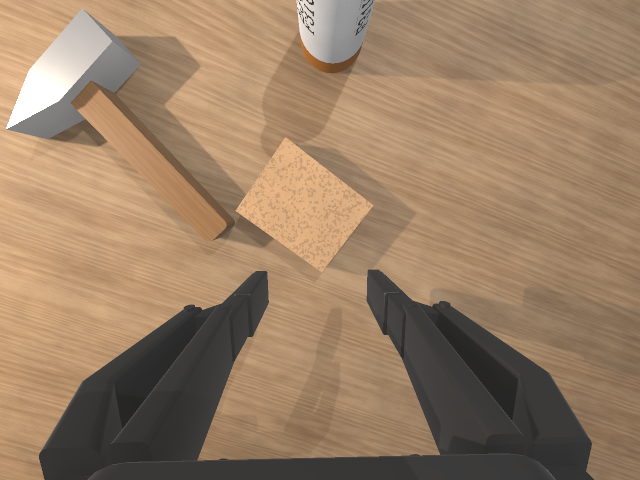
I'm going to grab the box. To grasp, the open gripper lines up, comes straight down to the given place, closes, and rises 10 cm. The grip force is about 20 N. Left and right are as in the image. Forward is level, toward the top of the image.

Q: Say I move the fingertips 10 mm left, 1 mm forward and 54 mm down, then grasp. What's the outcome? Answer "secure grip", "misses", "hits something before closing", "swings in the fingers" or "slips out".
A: slips out

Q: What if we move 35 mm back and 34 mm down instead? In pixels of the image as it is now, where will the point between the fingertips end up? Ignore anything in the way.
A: [317, 310]

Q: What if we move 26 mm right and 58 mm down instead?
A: [344, 264]

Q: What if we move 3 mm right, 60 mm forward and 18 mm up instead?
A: [322, 202]

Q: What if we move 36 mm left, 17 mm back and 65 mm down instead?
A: [282, 279]
